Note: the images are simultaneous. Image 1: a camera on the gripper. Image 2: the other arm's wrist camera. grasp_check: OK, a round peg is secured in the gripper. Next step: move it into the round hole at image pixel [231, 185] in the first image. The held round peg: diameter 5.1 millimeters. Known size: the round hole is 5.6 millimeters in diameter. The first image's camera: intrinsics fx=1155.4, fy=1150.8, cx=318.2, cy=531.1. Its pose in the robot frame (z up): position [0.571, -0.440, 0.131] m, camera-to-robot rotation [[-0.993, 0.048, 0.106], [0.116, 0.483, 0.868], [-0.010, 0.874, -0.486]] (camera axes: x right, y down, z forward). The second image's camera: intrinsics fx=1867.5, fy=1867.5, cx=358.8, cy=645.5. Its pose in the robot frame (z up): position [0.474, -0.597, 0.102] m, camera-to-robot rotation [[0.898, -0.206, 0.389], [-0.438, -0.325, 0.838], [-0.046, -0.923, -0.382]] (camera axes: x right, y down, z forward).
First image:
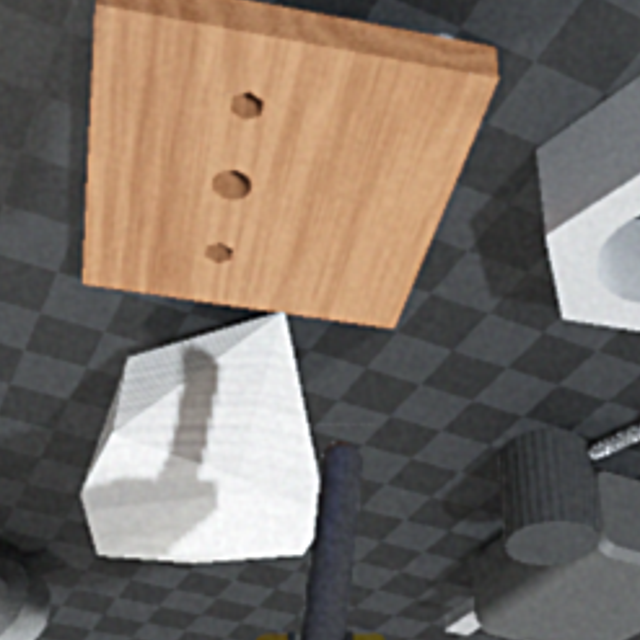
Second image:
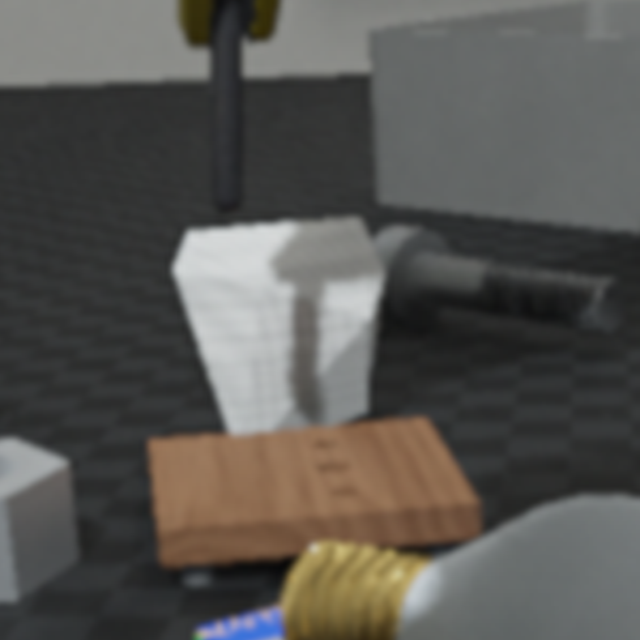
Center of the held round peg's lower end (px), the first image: (343, 444)
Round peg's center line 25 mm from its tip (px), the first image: (323, 637)
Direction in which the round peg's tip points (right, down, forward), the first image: [0.10, -0.89, 0.45]
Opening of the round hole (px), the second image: (334, 467)
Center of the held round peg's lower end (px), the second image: (226, 213)
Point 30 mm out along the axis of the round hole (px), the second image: (324, 287)
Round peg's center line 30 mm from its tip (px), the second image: (227, 8)
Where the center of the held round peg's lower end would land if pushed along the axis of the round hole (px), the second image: (246, 481)
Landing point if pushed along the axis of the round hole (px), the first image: (343, 183)
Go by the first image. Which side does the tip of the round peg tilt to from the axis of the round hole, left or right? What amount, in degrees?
Right, 5°
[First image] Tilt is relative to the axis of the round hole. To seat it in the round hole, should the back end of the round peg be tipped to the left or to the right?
right
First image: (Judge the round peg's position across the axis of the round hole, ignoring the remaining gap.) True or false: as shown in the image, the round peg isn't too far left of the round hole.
True
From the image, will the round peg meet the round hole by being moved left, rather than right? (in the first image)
Yes
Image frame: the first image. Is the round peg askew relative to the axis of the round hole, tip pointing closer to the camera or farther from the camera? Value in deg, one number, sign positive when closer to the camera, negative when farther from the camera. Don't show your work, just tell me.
+2
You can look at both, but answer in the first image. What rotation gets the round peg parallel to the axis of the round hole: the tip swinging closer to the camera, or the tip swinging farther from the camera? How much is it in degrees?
Farther, 2°
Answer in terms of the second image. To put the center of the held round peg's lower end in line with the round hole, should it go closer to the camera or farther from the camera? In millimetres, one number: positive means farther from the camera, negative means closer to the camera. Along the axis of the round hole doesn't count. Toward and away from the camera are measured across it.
+4.8
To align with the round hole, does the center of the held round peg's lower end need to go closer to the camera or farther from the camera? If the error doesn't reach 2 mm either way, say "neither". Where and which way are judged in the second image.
Farther
